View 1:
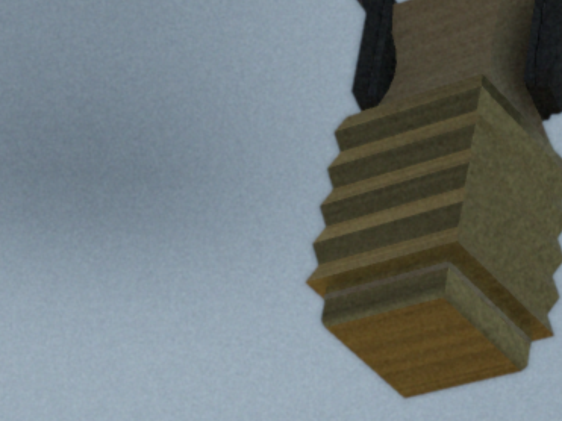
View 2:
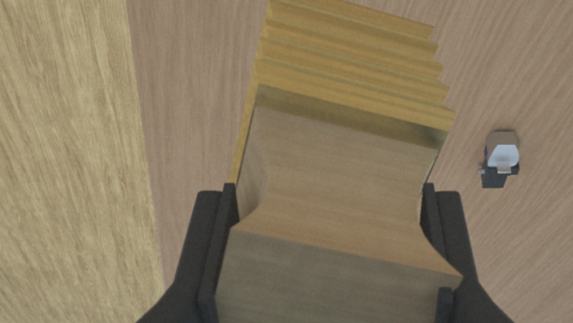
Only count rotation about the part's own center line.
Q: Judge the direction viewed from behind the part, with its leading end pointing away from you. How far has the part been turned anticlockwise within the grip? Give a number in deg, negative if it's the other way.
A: -16
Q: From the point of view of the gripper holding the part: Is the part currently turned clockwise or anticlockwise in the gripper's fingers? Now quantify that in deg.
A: clockwise, 16 degrees
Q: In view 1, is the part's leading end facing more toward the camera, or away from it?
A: toward
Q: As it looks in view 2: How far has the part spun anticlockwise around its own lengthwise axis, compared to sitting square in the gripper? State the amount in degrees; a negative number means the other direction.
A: -16
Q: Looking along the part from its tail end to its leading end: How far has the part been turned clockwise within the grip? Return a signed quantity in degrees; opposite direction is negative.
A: +16
